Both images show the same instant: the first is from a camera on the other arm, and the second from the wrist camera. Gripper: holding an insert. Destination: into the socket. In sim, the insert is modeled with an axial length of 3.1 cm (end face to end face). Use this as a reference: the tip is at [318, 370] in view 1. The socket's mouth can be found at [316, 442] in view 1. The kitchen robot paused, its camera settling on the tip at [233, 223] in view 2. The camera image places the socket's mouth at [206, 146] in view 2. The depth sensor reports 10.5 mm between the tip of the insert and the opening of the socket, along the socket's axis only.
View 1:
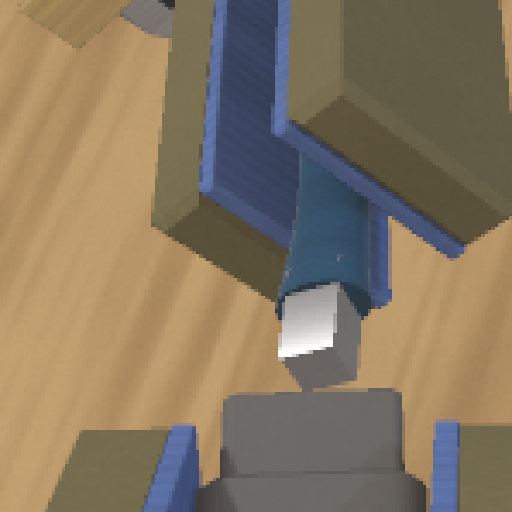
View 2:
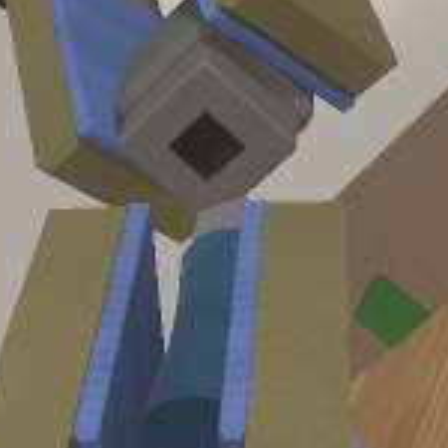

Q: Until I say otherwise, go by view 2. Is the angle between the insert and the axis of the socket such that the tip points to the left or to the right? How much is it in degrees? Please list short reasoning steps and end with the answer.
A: Tip at [233, 223]
30 mm back along its center line: [190, 423]
If it were straight, that would be at [211, 411]
The difference has a component of 19.3 px to the left
At about 13.6 px/mm, that's 19.3 / 13.6 = 1.4 mm
Its back end leans asin(1.4 / 30) = 3° that way, so its tip points to the right
Answer: right, 3°

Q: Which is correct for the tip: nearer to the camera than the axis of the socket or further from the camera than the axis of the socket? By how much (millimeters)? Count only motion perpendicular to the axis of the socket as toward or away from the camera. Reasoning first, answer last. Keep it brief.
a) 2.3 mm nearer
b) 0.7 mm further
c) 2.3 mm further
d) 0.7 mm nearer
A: View 2: tip at [233, 223], socket at [206, 146]
View 1: tip at [318, 370], socket at [316, 442]
Let g be the gap along the axis, d the offset away from view 2's camera, and s the offset to the right in view 2
s ≈ 3.5 mm
In view 2 it looks 6.4 mm out along the axis: 0.42 g + 0.91 d - 0.03 s = 6.4
In view 1 it looks 5.7 mm out along the axis: 0.79 g - 0.33 d - 0.52 s = 5.7
Solving: g = 10.5 mm, d = 2.3 mm
Answer: c

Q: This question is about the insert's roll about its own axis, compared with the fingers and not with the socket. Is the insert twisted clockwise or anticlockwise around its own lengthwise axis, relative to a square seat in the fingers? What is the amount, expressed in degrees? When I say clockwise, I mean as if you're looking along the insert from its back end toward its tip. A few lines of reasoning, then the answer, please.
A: Across its tip, its midline runs from [210, 232] to [257, 215]
Square in the fingers, that would run from [207, 223] to [259, 223]
So it's rolled about 22° anticlockwise
Answer: anticlockwise, 22°

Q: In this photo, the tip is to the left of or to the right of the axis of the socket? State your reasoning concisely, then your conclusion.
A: Tip at [233, 223], socket at [206, 146]
Gap along the axis ≈ 10.5 mm
Pushed straight in, it lands at [239, 173]
Its miss has a component of 36.6 px to the right
Scale that way ≈ 10.41 px/mm
Offset = 36.6 / 10.41 = 3.5 mm
Answer: right

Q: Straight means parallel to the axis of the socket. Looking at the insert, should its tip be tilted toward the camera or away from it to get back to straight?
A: away

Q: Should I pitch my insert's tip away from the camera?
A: Yes.

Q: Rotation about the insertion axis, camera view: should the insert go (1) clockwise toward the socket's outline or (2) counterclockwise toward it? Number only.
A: 2

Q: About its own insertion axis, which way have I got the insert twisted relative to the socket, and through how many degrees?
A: Clockwise, through 21 degrees.

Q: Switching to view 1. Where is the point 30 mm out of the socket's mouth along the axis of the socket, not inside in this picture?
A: [319, 162]

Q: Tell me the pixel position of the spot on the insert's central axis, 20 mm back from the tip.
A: [334, 191]

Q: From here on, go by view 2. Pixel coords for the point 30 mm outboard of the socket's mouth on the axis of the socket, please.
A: [179, 305]

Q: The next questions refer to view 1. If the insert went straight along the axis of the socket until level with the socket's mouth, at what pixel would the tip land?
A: [317, 477]
